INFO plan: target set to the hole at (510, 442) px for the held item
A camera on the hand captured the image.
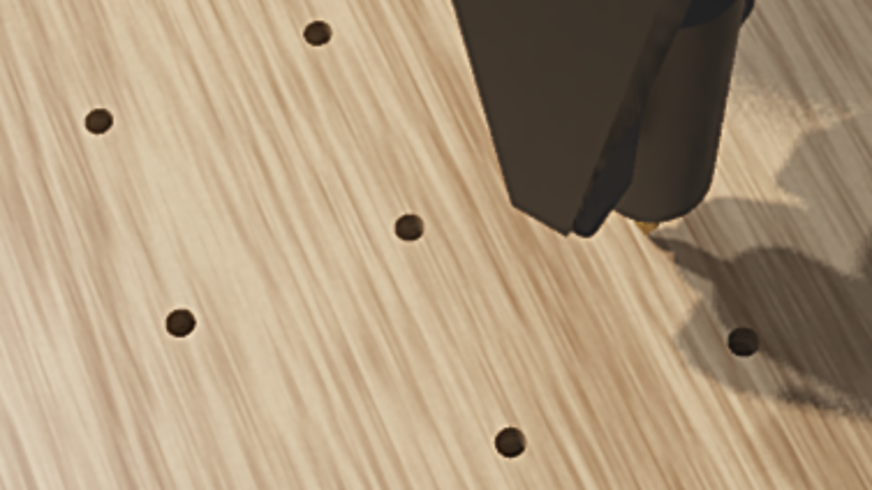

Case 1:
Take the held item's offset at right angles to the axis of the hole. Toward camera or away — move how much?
21 mm toward the camera.

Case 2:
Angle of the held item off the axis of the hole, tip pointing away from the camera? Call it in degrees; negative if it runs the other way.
2

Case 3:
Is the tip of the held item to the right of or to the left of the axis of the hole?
Right

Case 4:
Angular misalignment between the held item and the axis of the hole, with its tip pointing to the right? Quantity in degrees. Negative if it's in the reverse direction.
1

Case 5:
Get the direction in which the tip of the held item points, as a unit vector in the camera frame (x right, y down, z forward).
[0.08, 0.34, 0.94]

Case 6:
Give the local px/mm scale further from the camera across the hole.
10.5

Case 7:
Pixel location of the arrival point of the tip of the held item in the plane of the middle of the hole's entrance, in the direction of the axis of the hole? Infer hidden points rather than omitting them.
[645, 236]

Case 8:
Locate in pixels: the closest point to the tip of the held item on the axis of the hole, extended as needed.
[510, 440]

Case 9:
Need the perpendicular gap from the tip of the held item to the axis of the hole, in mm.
24 mm
